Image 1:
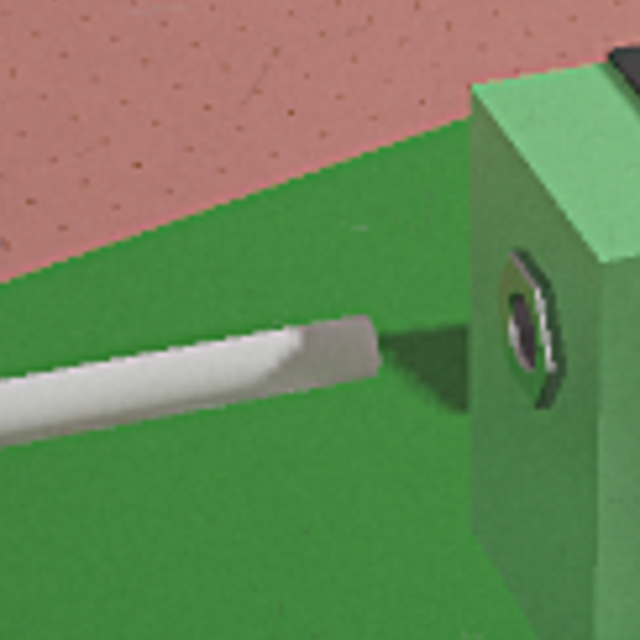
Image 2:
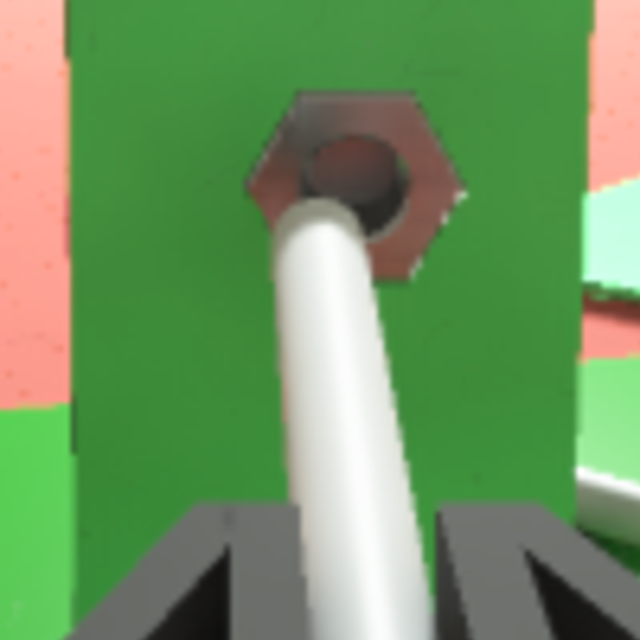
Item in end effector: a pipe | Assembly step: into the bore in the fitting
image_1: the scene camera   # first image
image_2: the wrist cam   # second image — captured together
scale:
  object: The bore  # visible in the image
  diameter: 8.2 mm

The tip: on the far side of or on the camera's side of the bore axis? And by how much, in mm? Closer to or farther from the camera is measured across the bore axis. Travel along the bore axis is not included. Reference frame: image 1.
Far side, 2.9 mm
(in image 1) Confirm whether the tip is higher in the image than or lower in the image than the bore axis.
Higher
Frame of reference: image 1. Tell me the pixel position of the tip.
[369, 345]
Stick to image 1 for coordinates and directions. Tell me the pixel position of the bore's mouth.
[522, 330]
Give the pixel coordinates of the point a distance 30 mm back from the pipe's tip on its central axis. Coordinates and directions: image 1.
[100, 395]
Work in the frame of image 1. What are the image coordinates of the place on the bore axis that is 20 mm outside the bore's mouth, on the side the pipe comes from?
[348, 365]
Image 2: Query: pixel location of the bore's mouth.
[354, 190]
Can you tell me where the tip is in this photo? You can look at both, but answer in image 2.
[317, 243]
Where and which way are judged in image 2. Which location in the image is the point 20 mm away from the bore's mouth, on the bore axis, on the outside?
[363, 253]
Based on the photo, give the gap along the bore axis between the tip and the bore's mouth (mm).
16.6 mm
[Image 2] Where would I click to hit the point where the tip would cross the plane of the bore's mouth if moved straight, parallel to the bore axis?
[313, 192]
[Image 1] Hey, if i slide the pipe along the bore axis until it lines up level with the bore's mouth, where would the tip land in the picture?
[511, 317]
